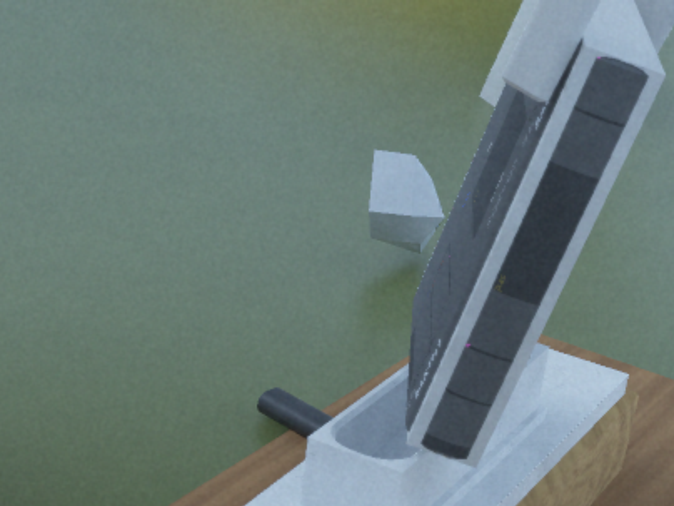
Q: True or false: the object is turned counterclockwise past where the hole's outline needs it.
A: True

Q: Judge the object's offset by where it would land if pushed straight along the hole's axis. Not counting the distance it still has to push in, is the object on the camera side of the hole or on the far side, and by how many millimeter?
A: On the camera side, 3 mm.

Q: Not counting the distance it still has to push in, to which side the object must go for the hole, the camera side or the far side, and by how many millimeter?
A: To the far side, 3 mm.

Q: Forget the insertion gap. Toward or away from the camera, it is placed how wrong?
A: Too much toward the camera

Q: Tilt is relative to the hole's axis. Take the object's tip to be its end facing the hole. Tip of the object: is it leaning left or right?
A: Left.

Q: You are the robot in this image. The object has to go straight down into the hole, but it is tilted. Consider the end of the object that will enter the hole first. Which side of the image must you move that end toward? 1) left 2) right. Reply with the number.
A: 2

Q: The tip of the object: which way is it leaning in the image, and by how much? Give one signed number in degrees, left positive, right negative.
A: 13°

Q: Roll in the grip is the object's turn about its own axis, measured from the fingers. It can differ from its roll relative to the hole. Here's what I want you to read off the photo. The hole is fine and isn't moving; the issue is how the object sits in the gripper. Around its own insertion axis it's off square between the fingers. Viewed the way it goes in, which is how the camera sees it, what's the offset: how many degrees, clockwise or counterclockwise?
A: 26 degrees counterclockwise

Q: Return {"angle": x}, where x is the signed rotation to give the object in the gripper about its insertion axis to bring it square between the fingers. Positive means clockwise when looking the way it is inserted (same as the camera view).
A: {"angle": 26}
